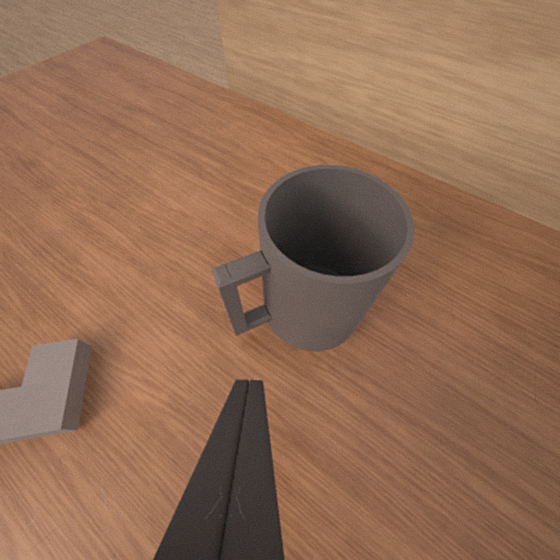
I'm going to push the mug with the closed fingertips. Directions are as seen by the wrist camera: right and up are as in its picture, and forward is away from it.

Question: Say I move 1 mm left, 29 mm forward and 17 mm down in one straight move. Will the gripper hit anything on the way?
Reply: No.

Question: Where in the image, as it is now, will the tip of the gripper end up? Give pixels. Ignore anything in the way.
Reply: (253, 395)
